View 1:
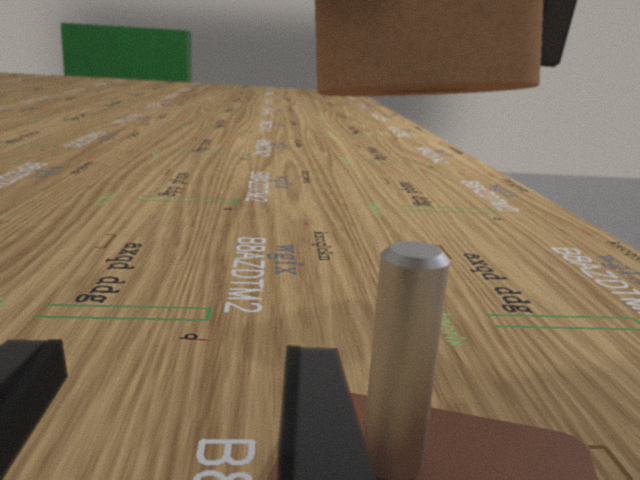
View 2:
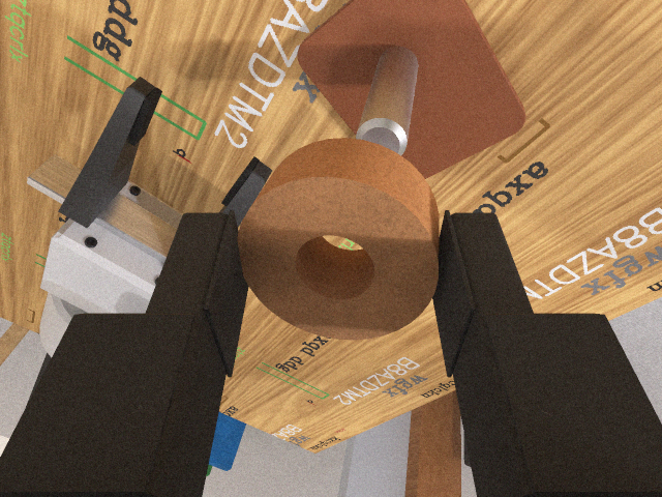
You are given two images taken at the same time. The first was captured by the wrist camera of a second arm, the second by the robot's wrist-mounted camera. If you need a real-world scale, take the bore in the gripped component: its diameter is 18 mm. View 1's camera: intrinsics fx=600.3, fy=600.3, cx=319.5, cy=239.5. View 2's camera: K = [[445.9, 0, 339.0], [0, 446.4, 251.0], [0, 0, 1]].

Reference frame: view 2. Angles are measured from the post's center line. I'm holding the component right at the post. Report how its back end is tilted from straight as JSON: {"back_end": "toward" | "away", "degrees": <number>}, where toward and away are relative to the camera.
{"back_end": "toward", "degrees": 8}

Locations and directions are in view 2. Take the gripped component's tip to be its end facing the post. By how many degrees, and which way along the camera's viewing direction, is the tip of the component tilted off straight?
8° away from the camera

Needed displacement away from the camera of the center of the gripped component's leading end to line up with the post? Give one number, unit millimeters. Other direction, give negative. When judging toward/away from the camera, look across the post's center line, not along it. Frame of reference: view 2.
-2

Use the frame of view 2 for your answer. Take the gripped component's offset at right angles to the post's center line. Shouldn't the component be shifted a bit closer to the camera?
Yes

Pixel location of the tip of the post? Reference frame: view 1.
[415, 249]

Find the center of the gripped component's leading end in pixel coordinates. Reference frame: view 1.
[424, 91]

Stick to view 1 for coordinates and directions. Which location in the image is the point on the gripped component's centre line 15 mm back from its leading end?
[425, 16]

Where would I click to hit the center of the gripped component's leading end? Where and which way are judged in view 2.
[348, 221]

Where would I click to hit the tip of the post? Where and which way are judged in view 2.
[380, 144]

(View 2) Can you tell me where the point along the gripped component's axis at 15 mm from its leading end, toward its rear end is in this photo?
[338, 256]

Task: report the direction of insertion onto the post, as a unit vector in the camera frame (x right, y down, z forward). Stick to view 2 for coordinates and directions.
[0.18, -0.70, 0.69]

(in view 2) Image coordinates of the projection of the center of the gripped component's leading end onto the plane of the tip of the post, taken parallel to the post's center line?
[368, 146]

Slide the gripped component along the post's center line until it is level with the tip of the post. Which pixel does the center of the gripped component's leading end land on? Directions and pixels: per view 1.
[407, 252]

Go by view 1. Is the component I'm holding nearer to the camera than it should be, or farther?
It's nearer than it should be.

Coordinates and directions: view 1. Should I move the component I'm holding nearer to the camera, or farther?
I should move it farther.
